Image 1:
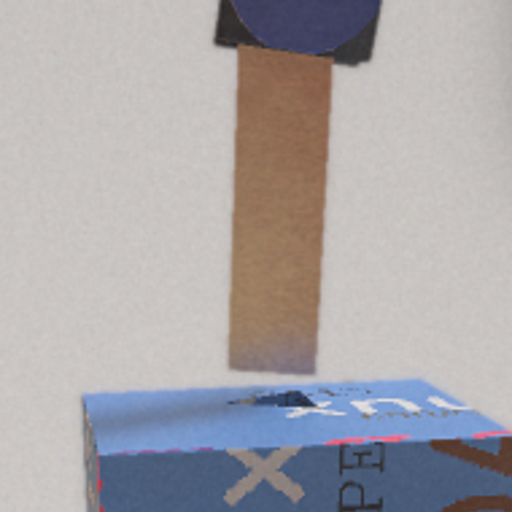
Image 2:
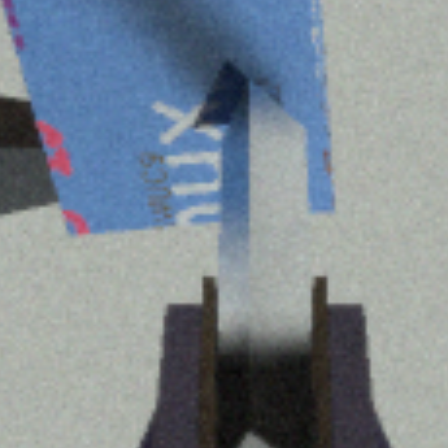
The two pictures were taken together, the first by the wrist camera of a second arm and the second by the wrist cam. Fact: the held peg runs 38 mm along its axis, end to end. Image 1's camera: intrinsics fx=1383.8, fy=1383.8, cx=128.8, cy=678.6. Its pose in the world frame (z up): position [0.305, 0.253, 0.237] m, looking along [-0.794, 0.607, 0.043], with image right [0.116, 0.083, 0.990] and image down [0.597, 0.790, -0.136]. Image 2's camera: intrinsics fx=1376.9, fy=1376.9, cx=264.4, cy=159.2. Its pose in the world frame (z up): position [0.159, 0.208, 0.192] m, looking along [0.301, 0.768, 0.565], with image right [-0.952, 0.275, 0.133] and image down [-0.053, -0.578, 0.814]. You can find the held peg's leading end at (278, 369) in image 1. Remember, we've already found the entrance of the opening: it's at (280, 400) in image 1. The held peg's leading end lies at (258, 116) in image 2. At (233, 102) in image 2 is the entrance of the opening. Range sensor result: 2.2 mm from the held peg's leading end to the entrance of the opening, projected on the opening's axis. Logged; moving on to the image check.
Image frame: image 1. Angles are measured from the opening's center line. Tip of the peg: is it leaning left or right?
Left.
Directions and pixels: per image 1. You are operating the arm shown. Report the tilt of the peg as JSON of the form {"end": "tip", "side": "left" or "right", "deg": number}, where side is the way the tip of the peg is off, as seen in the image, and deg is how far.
{"end": "tip", "side": "left", "deg": 2}
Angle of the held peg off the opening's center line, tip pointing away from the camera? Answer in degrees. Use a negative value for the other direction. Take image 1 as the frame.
0
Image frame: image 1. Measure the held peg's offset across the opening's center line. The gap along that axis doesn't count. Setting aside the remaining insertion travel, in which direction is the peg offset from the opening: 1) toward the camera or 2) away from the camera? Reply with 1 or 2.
2
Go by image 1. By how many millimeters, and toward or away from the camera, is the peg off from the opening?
2.2 mm away from the camera.
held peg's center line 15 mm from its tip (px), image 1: (287, 182)
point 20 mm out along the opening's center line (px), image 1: (282, 145)
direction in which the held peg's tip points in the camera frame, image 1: [-0.01, 0.93, 0.36]
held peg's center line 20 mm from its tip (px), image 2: (259, 280)
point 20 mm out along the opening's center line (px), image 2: (230, 254)
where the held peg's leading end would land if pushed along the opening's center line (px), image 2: (258, 101)
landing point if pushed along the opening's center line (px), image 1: (278, 395)
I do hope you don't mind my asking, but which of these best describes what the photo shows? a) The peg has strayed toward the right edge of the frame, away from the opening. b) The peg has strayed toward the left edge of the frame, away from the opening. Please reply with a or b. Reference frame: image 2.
a
